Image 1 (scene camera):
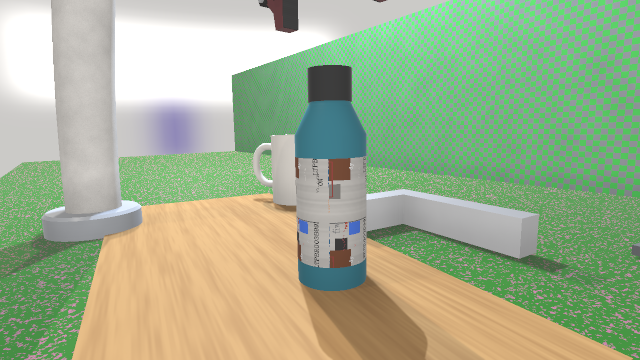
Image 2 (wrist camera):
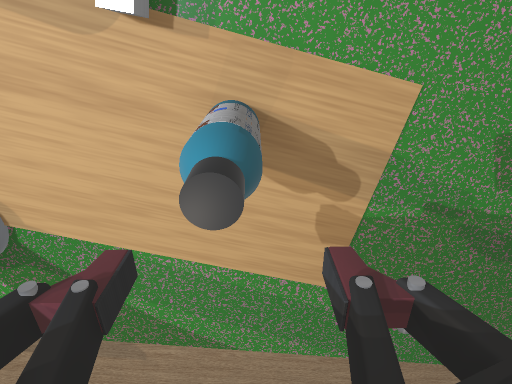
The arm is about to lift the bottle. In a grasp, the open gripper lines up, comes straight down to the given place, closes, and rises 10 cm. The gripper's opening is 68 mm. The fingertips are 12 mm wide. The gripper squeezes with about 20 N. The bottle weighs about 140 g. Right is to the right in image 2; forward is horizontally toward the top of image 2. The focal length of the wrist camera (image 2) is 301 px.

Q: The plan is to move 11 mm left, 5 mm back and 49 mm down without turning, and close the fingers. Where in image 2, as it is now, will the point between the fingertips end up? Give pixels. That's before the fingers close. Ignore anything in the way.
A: (214, 209)

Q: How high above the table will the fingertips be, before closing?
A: 116 mm

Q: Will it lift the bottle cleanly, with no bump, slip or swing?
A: No

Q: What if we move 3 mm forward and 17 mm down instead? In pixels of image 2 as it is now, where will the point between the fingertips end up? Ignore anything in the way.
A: (232, 229)

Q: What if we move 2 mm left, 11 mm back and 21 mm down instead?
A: (229, 251)
